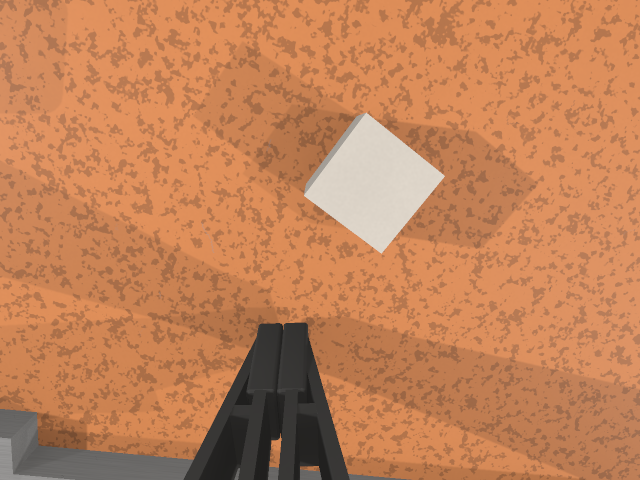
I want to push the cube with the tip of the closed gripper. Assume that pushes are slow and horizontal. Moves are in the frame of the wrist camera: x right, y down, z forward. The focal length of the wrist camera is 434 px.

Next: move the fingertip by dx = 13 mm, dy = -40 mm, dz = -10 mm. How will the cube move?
It slides, and turns clockwise by about 15° (seen from above).

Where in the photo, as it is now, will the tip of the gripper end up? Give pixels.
(331, 194)

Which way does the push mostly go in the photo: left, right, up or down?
up

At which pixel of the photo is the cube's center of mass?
(368, 180)

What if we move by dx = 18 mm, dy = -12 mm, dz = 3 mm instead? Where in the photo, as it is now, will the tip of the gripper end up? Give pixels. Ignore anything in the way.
(350, 300)

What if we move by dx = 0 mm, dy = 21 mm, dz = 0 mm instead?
(284, 424)

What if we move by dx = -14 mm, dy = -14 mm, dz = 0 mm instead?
(235, 294)

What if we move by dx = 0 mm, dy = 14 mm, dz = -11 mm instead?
(281, 412)

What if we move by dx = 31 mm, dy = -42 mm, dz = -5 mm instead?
(400, 191)
